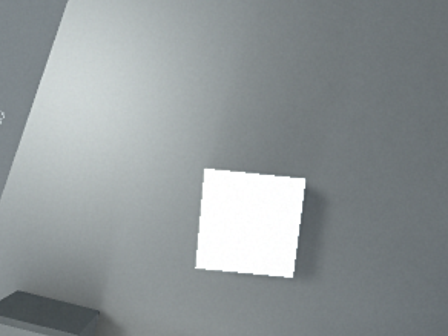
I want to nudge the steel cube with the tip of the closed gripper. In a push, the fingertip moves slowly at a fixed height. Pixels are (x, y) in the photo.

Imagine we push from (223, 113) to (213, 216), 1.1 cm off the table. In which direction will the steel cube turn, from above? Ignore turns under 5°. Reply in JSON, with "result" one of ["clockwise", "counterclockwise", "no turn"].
{"result": "counterclockwise"}

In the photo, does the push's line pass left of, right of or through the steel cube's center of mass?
Left of it

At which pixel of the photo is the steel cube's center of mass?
(247, 219)

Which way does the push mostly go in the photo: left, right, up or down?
down
